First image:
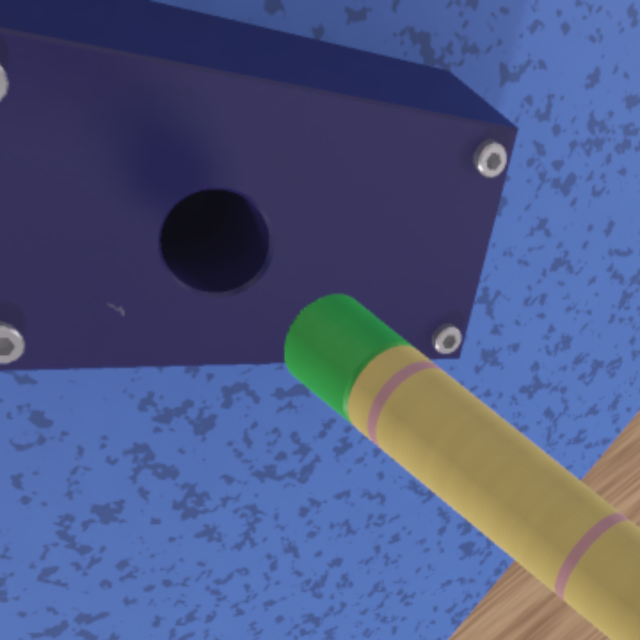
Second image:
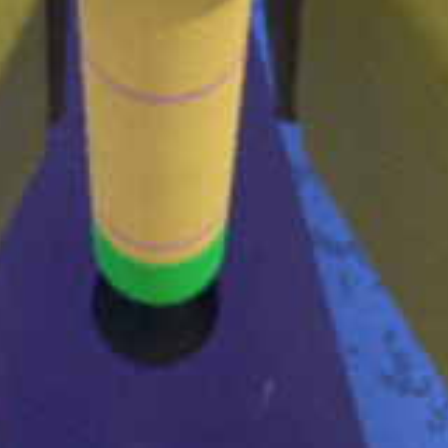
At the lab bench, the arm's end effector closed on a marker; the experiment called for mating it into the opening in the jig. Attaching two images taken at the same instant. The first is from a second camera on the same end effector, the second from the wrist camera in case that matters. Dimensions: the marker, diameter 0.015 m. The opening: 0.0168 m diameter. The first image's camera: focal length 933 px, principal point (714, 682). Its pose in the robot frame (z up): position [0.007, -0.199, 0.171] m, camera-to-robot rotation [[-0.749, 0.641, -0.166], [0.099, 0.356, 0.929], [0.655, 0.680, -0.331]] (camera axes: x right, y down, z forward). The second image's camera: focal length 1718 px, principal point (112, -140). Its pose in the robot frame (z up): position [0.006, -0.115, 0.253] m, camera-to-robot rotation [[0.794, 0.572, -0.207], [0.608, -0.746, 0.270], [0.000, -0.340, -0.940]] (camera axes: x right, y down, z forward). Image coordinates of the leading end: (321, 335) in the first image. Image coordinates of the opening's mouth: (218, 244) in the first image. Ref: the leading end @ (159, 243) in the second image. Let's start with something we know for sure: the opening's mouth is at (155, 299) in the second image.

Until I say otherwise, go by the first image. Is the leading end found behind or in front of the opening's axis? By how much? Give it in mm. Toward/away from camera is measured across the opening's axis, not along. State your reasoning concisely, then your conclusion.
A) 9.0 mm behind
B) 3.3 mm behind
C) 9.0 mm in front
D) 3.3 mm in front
Leading end at (321, 335), opening at (218, 244)
Gap along the axis ≈ 24.5 mm
Pushed straight in, it lands at (243, 250)
Its miss has a component of 20.4 px away from the viewer
Scale that way ≈ 6.15 px/mm
Offset = 20.4 / 6.15 = 3.3 mm
Answer: B

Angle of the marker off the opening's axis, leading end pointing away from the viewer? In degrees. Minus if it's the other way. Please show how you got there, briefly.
Leading end at (321, 335)
50 mm back along its center line: (563, 532)
If it were straight, that would be at (511, 540)
The difference has a component of 36.0 px away from the viewer
At about 4.0 px/mm, that's 36.0 / 4.0 = 9.0 mm
Its rear end leans asin(9.0 / 50) = 10° that way, so its leading end points toward the viewer
Answer: -10

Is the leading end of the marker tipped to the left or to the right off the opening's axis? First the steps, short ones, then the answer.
Leading end at (321, 335)
50 mm back along its center line: (563, 532)
If it were straight, that would be at (511, 540)
The difference has a component of 45.7 px to the right
At about 7.12 px/mm, that's 45.7 / 7.12 = 6.4 mm
Its rear end leans asin(6.4 / 50) = 7° that way, so its leading end points to the left
Answer: Left
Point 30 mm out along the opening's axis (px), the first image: (315, 351)
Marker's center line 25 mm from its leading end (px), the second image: (160, 160)
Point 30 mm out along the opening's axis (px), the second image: (161, 273)
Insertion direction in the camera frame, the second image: [0.00, 0.34, 0.94]
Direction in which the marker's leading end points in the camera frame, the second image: [0.02, 0.54, 0.84]
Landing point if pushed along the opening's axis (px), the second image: (154, 268)
